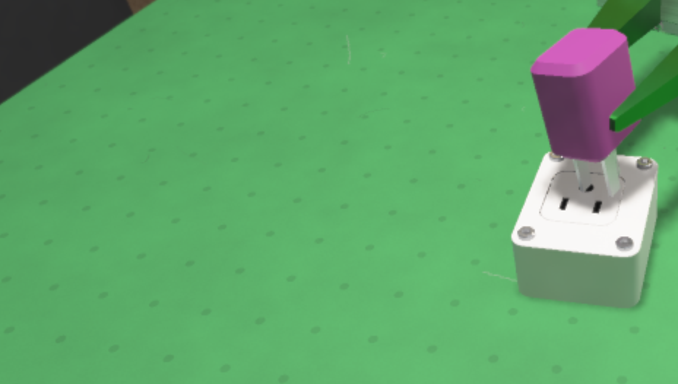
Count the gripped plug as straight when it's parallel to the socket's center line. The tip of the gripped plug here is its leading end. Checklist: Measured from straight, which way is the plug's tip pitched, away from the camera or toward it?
The tip is pitched 5° toward the camera.
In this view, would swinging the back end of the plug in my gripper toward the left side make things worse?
Yes
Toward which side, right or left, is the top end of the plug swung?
left
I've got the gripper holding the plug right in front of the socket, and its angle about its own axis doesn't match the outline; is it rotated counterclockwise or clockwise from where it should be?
It's rotated 20° clockwise from where it should be.
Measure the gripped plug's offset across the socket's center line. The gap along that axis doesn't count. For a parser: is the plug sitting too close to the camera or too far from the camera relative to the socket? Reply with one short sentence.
It is too far from the camera.
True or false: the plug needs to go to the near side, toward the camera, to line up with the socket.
True
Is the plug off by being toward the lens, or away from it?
Away from the lens, 6.2 mm.
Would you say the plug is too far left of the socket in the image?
No
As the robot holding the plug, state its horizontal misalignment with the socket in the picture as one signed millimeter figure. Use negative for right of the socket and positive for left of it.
-9.4 mm
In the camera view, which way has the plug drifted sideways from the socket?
To the right
